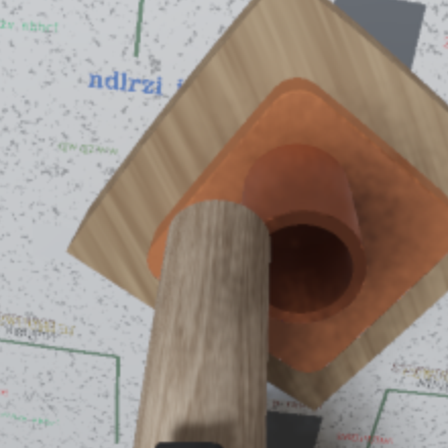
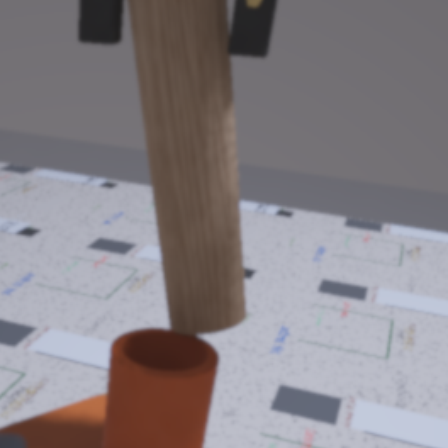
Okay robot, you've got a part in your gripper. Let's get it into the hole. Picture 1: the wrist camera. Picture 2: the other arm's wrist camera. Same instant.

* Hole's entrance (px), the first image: (301, 270)
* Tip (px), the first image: (218, 239)
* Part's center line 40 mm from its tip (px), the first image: (204, 389)
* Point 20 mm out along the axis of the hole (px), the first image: (305, 320)
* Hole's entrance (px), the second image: (164, 350)
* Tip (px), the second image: (207, 319)
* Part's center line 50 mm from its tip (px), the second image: (189, 129)
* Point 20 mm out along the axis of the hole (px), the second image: (173, 279)
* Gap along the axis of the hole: 2.9 mm
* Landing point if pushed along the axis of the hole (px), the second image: (206, 328)
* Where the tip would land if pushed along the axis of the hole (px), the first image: (219, 233)
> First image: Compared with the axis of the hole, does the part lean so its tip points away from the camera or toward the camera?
Toward
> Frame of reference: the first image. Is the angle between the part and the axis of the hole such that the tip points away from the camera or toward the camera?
Toward
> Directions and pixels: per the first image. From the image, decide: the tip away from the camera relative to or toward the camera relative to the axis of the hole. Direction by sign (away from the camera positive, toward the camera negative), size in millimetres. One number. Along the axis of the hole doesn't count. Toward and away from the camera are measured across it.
-8.7
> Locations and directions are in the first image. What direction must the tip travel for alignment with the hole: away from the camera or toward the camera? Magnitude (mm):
Away, 8.7 mm
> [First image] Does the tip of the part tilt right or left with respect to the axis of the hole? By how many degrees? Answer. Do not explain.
Right, 0.1 degrees
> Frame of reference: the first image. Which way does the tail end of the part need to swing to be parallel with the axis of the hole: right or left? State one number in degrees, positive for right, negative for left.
0.1
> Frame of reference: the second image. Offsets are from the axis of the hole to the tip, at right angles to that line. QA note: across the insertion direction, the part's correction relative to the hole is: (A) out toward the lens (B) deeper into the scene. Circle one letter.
A
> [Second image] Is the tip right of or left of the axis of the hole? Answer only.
Right
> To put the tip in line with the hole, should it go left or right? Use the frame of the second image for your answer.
Left
